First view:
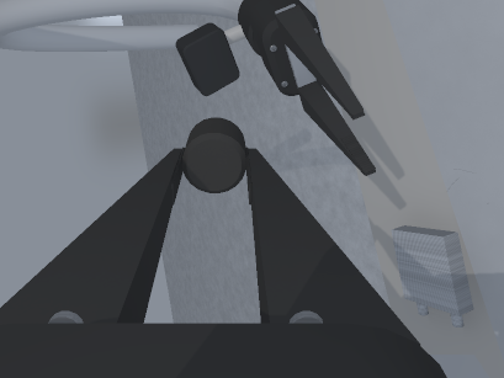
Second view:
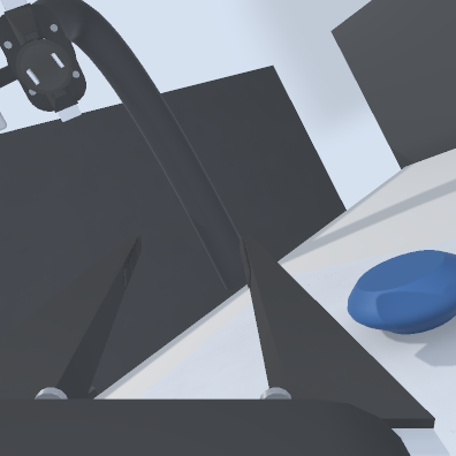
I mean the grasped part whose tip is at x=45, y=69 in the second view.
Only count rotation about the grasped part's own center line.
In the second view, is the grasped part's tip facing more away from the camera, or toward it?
Toward
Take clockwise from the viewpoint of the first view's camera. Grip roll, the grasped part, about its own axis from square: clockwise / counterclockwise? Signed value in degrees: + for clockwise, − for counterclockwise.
12
